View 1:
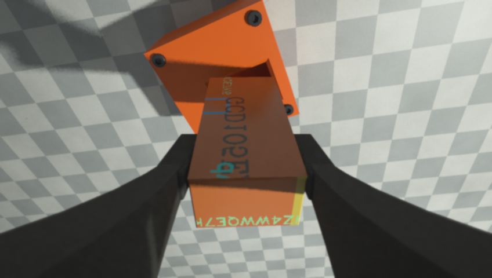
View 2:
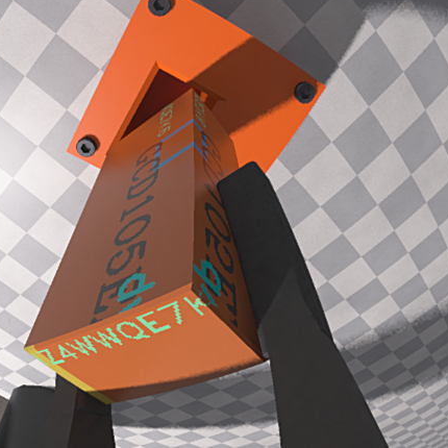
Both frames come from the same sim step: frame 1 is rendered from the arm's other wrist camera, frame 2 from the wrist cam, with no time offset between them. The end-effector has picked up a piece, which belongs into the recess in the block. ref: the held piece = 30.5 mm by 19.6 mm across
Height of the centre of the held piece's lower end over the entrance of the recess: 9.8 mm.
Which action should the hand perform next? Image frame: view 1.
Swing the piece's rear end 3° left, pivoting on its tip. Roll it 22° counterclockwise, as seen from its rear end. Shift the piece 1.1 mm right and 2.2 mm away from the camera. Then guide it straight in.
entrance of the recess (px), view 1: (244, 91)
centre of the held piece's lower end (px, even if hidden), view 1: (242, 95)
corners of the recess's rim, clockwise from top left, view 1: (209, 84), (266, 62), (278, 97), (226, 116)
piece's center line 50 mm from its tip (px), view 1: (245, 159)
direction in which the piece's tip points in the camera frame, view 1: [-0.03, -0.57, 0.82]
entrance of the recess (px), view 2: (164, 128)
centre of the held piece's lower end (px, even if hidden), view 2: (170, 144)
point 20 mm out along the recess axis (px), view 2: (161, 155)
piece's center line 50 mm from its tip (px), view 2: (154, 268)
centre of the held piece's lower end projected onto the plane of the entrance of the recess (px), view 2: (171, 131)
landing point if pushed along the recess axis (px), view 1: (242, 87)
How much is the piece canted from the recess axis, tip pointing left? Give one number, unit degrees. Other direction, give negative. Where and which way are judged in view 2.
-1
